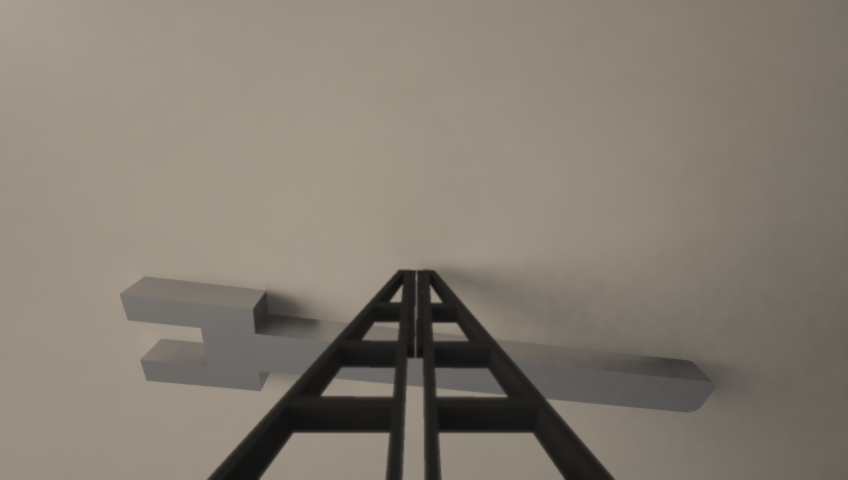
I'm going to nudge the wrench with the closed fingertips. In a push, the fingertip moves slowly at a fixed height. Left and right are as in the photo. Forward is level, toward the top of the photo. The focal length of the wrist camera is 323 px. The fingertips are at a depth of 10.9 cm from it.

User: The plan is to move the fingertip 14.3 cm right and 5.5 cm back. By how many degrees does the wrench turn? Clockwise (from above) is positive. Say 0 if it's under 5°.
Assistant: 0

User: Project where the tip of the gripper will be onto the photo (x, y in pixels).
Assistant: [760, 385]
